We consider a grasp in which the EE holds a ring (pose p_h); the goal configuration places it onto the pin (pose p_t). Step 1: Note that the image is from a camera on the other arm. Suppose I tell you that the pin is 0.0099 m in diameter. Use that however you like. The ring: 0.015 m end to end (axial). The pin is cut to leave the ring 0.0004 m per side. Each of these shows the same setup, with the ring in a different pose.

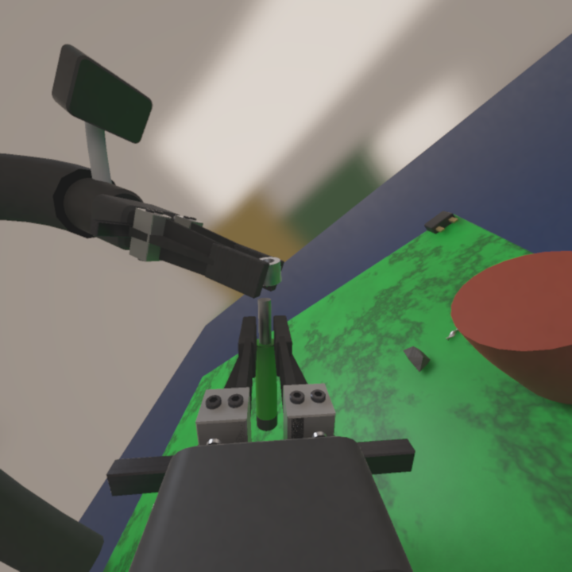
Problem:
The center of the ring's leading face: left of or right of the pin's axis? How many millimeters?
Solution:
right, 4 mm
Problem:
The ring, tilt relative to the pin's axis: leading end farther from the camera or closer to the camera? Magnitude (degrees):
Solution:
farther, 10°
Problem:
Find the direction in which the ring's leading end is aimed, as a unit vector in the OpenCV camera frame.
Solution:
[0.07, 0.91, 0.42]
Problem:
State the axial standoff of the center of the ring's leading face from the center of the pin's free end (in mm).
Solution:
14 mm

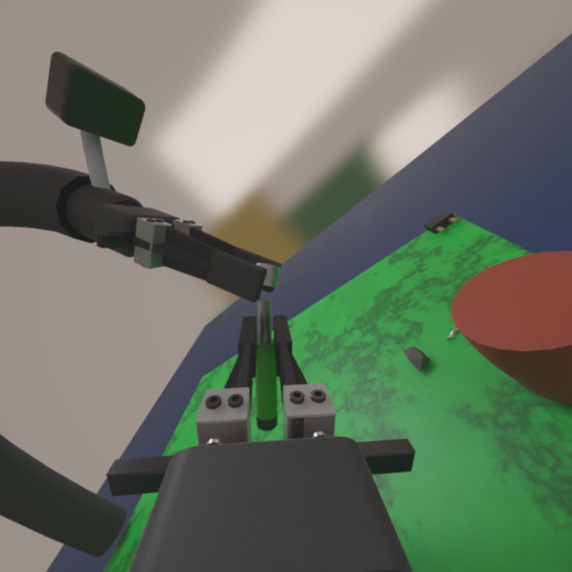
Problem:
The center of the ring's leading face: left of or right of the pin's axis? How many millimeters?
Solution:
right, 1 mm
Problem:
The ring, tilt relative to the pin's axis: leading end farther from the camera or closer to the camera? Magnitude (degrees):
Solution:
closer, 11°
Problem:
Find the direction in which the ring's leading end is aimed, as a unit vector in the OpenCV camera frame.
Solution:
[-0.17, 0.99, 0.03]
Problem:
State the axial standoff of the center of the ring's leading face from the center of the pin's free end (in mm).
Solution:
10 mm

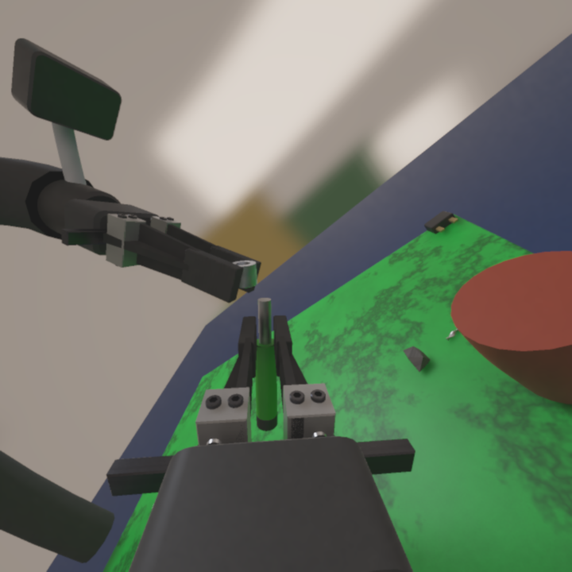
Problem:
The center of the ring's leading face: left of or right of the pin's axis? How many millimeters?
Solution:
left, 14 mm
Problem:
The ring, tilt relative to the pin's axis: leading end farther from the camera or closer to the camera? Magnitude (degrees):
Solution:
farther, 5°
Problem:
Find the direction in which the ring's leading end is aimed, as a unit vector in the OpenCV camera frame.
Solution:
[0.03, 0.94, 0.33]
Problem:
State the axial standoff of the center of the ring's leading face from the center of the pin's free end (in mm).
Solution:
12 mm

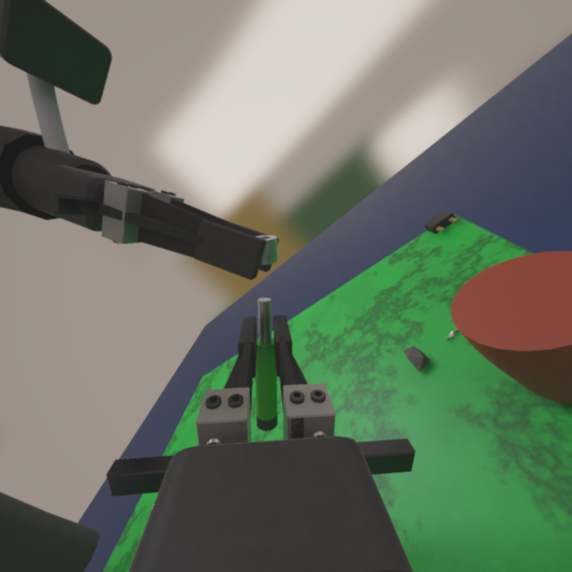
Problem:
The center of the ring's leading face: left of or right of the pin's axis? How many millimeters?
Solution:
right, 1 mm
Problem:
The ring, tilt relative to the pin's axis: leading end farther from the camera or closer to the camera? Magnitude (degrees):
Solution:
farther, 9°
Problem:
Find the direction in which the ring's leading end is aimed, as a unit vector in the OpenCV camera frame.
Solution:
[0.06, 0.92, 0.39]
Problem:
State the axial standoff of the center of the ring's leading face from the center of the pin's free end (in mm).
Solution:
30 mm

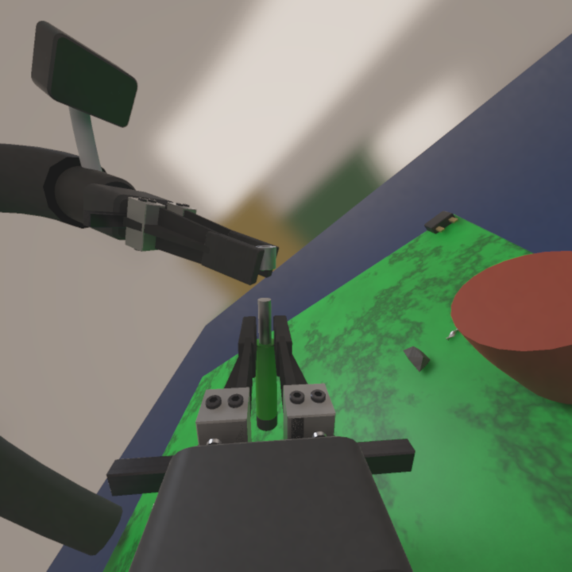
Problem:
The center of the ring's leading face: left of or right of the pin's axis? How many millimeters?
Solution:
0 mm
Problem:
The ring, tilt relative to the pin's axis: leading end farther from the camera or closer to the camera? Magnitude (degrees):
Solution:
0°
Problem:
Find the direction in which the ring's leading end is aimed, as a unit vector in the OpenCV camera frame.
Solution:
[0.00, 0.97, 0.24]
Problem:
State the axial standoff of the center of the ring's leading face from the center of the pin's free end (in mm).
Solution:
24 mm

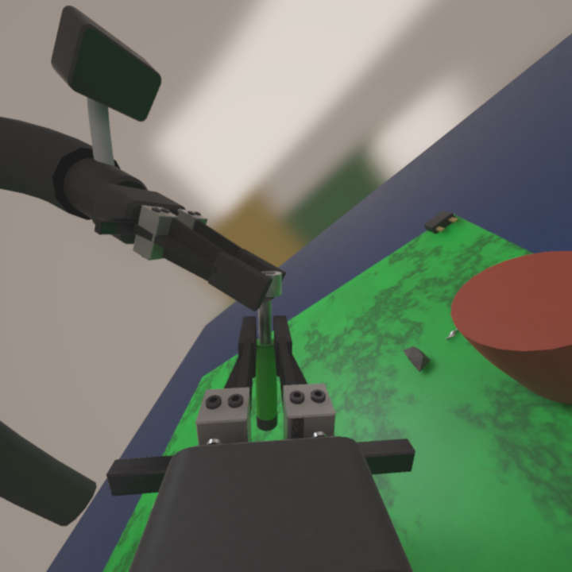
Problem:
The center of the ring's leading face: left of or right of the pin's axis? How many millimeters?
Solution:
right, 4 mm
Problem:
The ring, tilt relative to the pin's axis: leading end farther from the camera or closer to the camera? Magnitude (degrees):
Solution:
0°
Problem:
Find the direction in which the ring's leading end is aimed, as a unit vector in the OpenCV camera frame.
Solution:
[0.00, 0.97, 0.24]
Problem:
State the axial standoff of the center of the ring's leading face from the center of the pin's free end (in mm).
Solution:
5 mm
